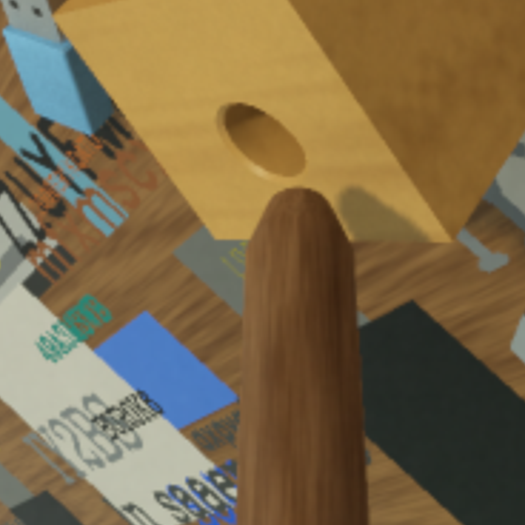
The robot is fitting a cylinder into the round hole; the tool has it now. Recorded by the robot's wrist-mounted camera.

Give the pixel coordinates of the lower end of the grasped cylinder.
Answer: (299, 211)

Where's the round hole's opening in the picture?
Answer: (261, 144)

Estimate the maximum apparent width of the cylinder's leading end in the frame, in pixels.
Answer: 66

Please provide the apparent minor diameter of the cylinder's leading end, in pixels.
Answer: 49

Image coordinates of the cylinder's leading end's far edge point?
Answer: (287, 234)

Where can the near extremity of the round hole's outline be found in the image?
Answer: (276, 123)

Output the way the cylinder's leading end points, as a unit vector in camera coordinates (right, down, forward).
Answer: [0.11, -0.53, 0.84]

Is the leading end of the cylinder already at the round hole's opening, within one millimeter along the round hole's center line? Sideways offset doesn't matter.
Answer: No

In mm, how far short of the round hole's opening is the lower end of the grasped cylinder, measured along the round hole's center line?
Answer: 8.7 mm

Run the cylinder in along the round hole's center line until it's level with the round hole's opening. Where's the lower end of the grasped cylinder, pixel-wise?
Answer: (340, 157)

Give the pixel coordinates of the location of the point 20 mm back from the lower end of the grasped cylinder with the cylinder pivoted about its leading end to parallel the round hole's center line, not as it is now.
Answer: (192, 352)

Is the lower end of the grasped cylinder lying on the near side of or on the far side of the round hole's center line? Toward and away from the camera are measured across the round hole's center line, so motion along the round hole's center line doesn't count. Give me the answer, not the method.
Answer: Near side

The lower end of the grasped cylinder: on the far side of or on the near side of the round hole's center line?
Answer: Near side

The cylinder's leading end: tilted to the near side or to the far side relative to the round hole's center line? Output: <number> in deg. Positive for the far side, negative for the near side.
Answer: +24

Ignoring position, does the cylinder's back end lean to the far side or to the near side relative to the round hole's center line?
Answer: Near side
